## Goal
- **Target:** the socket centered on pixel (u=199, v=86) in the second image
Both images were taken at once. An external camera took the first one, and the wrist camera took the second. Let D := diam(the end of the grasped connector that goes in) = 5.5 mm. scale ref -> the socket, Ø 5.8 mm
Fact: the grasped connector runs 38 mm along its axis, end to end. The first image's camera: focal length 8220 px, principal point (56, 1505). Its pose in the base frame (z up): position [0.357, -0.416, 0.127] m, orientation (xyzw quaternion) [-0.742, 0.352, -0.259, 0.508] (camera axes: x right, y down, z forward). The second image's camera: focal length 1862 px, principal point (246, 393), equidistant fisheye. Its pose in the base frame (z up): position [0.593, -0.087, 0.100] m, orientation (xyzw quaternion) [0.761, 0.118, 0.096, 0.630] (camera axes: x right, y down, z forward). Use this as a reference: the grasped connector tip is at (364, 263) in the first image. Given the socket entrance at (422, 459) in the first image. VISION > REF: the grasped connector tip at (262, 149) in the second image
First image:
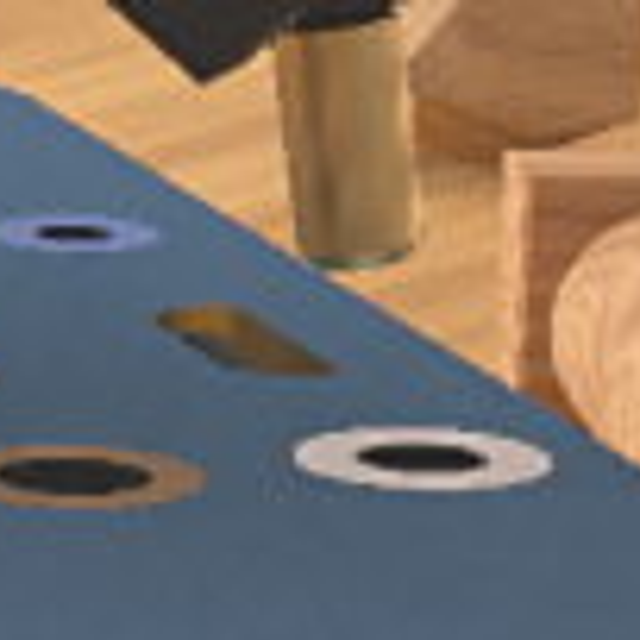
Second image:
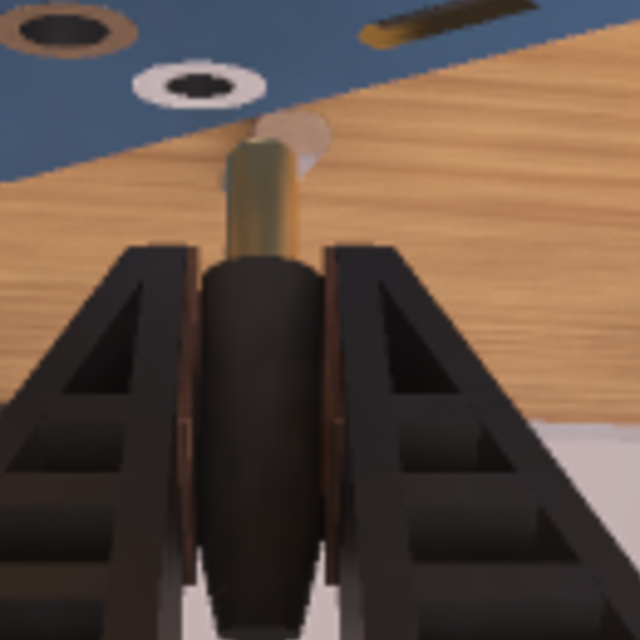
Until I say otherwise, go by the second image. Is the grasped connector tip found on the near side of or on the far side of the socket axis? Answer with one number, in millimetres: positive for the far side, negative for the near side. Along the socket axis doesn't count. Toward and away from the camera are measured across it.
-5
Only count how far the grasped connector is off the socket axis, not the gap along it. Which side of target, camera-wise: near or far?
Near.
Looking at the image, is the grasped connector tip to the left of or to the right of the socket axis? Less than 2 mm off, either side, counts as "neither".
right
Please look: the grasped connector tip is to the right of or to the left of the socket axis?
right
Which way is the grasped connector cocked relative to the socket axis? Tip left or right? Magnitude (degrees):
right, 1°
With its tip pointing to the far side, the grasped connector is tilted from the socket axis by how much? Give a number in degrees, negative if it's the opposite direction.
10
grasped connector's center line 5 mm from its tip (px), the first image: (349, 145)
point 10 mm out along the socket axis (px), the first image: (432, 221)
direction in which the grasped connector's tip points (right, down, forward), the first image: [0.13, 0.95, 0.30]
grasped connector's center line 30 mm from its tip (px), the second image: (259, 527)
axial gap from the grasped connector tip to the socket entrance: 7 mm
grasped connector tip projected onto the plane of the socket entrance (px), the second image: (262, 66)
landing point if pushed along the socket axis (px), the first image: (357, 423)
